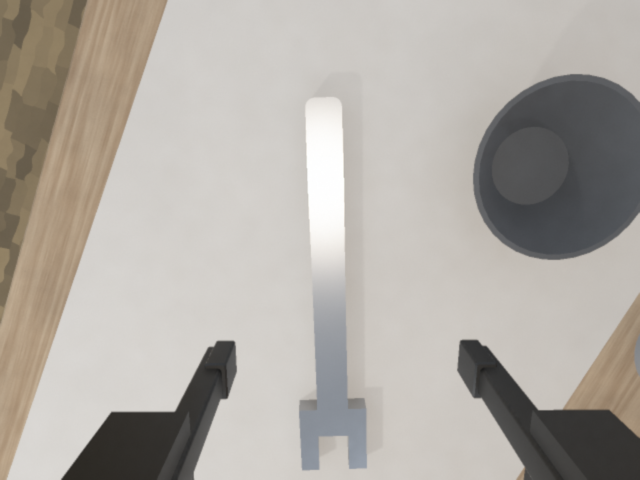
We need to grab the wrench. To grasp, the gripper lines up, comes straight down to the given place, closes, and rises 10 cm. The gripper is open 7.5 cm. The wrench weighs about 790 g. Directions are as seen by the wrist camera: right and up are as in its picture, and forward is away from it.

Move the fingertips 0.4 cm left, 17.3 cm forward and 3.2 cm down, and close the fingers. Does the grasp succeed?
Yes

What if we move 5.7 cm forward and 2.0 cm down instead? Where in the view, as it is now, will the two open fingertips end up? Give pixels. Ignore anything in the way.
[259, 367] and [419, 366]
